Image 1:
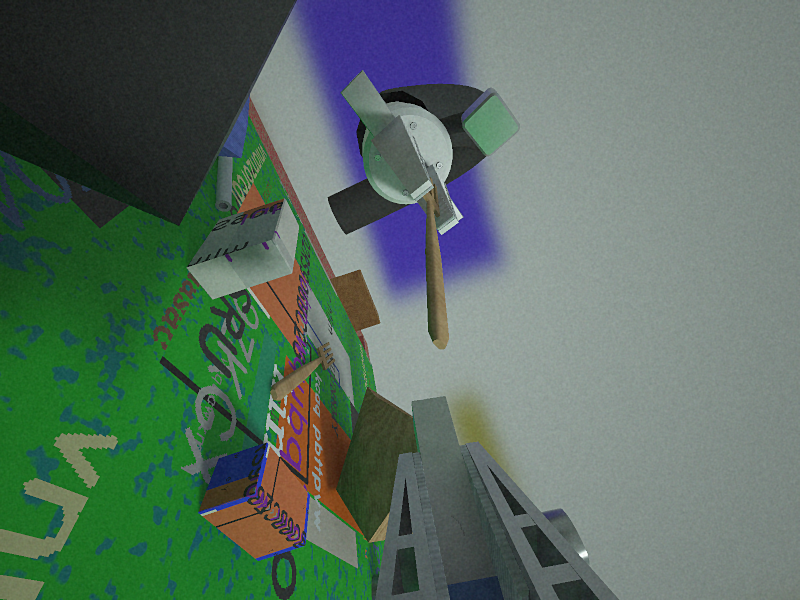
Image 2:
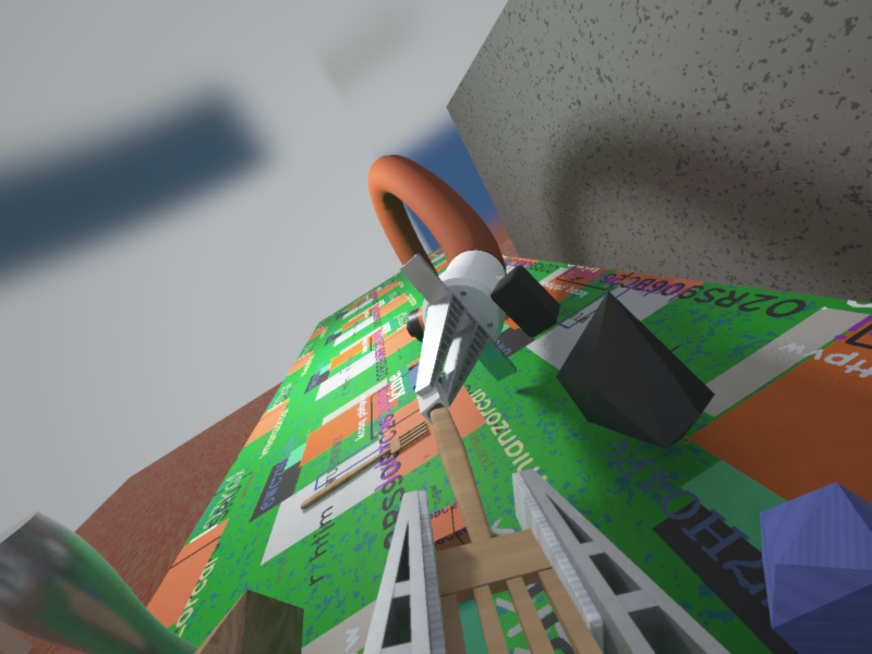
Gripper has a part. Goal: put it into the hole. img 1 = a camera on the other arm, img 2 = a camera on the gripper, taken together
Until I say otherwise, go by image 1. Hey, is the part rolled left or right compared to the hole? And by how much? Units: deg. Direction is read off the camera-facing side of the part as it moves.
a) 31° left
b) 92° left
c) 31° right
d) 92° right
a

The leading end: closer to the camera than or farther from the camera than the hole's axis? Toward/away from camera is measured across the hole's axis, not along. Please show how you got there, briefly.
Image 1: leading end at (439, 344), hole at (428, 412)
Image 2: leading end at (439, 411), hole at (435, 411)
Let g be the gap along the axis, d the offset away from image 1's camera, and s the offset to the right in image 1
s ≈ 7.9 mm
In image 1 it looks 18.4 mm out along the axis: 0.86 g - 0.51 d + 0.03 s = 18.4
In image 2 it looks 1.5 mm across the axis (right is positive): -0.96 d - 0.29 s = 1.5
Solving: g = 18.8 mm, d = -3.9 mm
Answer: Closer

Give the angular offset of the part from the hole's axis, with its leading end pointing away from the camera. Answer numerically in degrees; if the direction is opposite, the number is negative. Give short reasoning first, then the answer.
Leading end at (439, 344)
50 mm back along its center line: (433, 252)
If it were straight, that would be at (413, 261)
The difference has a component of 5.3 px closer to the camera
At about 1.99 px/mm, that's 5.3 / 1.99 = 2.7 mm
Its tail end leans asin(2.7 / 50) = 3° that way, so its leading end points farther from the camera
Answer: 3

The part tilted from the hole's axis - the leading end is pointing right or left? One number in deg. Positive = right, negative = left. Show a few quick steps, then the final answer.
Leading end at (439, 344)
50 mm back along its center line: (433, 252)
If it were straight, that would be at (413, 261)
The difference has a component of 20.6 px right
At about 2.33 px/mm, that's 20.6 / 2.33 = 8.8 mm
Its tail end leans asin(8.8 / 50) = 10° that way, so its leading end points left
Answer: -10
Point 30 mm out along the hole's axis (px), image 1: (411, 334)
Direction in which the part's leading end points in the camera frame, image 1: [-0.04, 0.69, -0.73]
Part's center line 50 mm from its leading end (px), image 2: (453, 453)
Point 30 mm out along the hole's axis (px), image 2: (444, 440)
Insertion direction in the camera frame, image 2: [-0.13, -0.20, 0.97]
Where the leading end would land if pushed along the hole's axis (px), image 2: (434, 395)
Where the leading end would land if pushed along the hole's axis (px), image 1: (455, 396)
